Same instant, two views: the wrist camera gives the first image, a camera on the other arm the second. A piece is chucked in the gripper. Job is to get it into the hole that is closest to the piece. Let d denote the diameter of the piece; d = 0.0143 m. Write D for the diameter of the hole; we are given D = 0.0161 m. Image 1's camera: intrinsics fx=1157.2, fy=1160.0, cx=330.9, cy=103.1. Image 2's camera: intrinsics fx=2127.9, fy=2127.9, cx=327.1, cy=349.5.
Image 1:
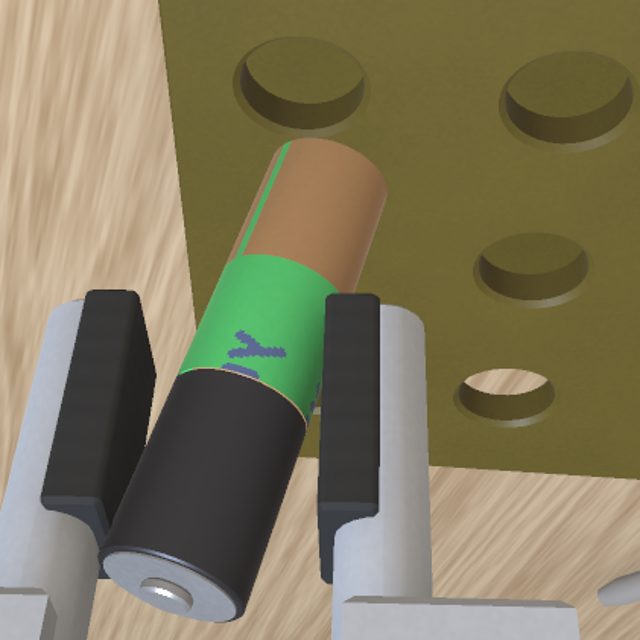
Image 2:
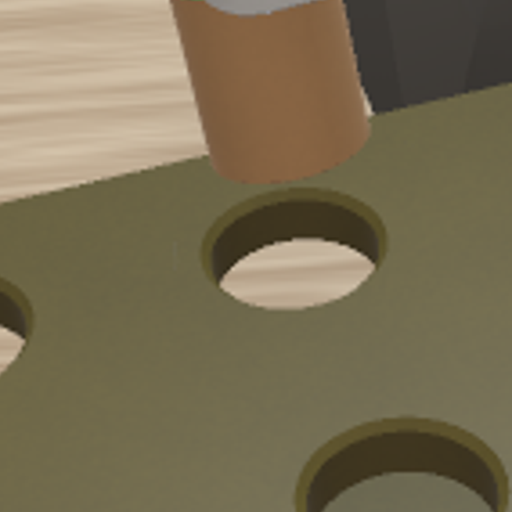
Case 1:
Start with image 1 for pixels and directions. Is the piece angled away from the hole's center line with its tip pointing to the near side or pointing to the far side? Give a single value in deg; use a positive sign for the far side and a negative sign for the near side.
-5
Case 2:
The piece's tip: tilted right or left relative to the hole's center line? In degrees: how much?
Right, 13 degrees
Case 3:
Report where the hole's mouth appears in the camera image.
(301, 89)
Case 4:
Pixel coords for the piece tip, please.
(329, 177)
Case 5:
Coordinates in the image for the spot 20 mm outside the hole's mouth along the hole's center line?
(287, 207)
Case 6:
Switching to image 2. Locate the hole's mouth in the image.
(293, 246)
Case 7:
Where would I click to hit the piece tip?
(290, 148)
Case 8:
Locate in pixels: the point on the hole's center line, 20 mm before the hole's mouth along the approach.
(273, 71)
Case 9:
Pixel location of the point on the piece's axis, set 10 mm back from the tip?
(266, 45)
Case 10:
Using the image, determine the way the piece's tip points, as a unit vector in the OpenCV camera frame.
[0.20, 0.84, 0.50]
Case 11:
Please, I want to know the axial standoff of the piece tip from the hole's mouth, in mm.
14.8 mm
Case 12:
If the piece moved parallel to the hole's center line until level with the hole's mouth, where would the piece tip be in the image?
(305, 276)
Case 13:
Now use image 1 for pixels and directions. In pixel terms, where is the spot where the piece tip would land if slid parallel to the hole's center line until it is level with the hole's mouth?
(337, 92)
